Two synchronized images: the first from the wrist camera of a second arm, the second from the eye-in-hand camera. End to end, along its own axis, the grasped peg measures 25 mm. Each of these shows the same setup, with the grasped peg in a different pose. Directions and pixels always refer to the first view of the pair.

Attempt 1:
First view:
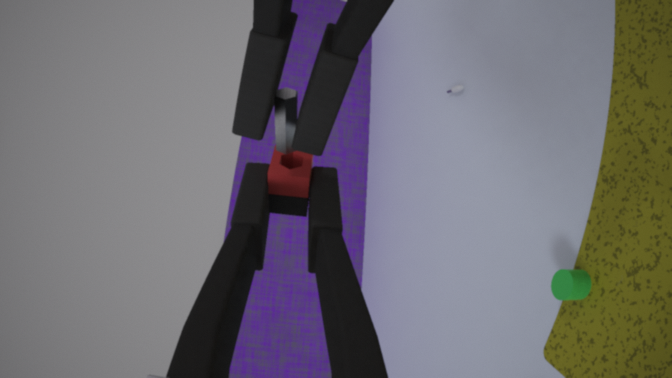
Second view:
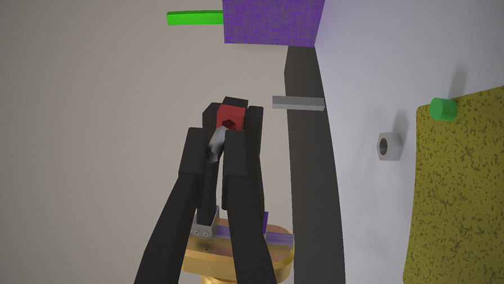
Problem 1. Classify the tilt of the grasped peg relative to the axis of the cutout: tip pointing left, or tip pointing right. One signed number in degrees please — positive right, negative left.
2
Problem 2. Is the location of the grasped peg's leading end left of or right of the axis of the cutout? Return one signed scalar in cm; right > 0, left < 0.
-0.19
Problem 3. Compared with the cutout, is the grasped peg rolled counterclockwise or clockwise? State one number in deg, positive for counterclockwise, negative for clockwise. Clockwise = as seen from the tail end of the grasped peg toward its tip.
5
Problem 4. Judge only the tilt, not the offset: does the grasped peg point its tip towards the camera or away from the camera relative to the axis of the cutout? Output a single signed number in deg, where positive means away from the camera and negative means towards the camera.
2
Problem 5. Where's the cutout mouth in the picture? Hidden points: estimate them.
[291, 160]
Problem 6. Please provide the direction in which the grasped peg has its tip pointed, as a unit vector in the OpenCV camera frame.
[-0.08, 0.67, 0.74]

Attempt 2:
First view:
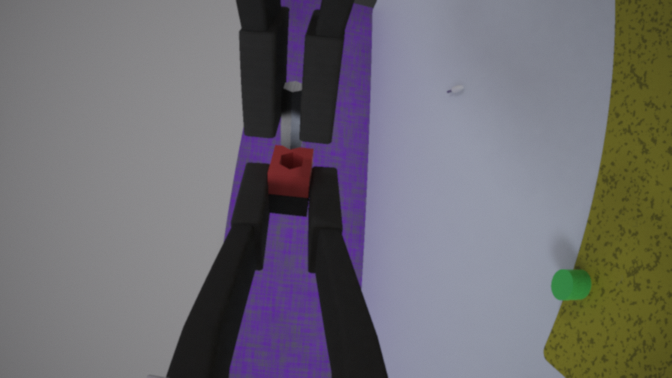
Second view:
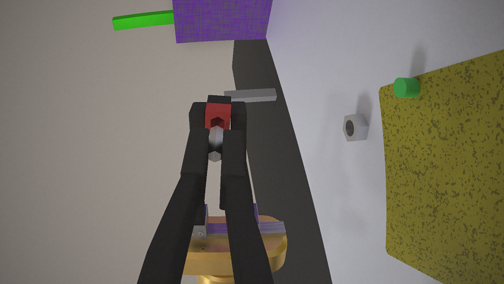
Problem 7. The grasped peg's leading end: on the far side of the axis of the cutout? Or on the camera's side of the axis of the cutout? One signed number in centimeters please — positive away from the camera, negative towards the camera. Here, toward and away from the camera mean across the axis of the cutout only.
0.00
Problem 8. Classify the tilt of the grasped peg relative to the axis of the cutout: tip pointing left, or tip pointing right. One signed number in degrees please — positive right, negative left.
0
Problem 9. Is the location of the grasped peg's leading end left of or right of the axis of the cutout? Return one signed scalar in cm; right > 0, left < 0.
0.00
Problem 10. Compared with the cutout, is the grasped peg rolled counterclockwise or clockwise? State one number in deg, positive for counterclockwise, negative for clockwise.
0
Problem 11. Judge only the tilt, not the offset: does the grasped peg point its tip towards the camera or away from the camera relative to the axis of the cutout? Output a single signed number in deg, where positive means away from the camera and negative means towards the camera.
0
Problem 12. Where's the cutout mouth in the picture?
[291, 160]
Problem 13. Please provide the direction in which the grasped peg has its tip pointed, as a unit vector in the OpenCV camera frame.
[-0.10, 0.69, 0.71]

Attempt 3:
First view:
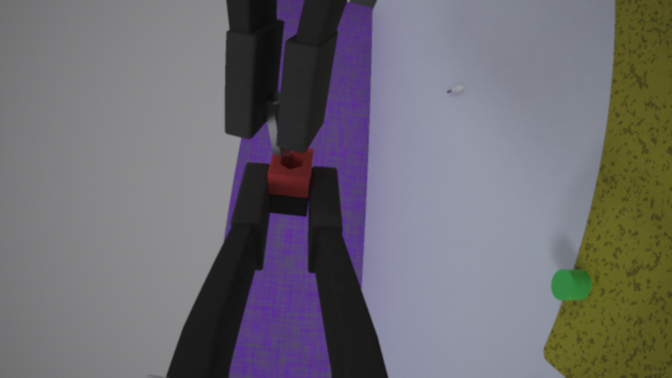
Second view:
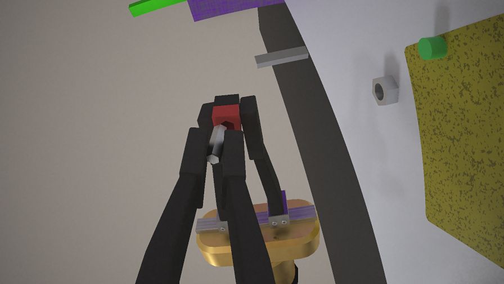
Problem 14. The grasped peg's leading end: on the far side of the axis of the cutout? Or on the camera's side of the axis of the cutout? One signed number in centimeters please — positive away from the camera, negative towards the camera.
0.19
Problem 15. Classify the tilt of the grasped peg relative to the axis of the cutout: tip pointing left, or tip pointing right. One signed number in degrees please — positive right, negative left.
7
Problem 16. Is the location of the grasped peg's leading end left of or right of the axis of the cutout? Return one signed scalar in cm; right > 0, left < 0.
-0.30
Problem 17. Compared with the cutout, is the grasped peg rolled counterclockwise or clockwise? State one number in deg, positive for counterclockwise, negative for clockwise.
-4
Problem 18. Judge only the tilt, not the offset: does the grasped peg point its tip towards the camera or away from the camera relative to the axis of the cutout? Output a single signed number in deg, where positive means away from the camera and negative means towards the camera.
-1
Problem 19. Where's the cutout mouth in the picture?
[291, 160]
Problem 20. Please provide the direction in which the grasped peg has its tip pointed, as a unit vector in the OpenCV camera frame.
[0.02, 0.70, 0.71]

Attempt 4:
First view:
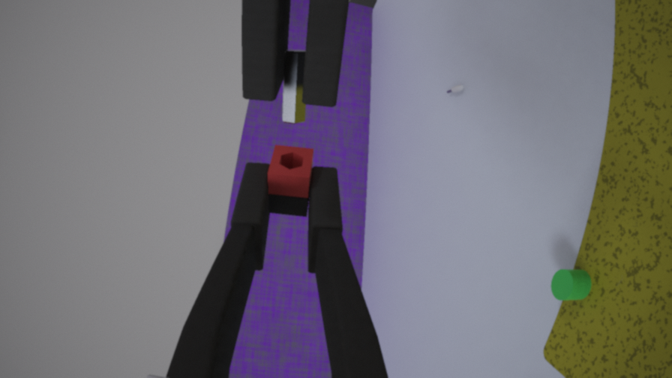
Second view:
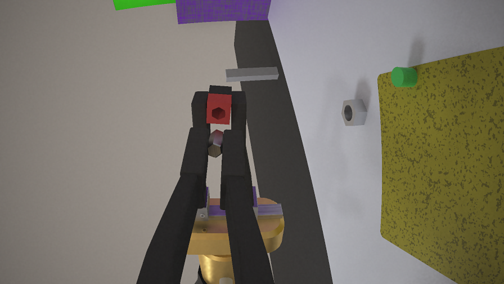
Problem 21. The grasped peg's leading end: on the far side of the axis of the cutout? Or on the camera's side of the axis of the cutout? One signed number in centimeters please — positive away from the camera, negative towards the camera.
-0.24
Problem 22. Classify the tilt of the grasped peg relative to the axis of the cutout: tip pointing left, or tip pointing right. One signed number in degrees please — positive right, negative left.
0
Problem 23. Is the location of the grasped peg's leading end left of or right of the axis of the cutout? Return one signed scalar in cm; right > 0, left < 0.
0.02
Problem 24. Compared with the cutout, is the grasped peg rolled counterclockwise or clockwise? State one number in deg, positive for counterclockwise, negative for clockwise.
12
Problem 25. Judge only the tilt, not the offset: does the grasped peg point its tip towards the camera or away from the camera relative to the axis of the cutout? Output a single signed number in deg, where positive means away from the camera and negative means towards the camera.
-20
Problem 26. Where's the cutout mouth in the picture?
[291, 160]
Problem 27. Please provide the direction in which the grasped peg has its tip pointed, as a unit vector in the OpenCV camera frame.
[-0.08, 0.90, 0.43]
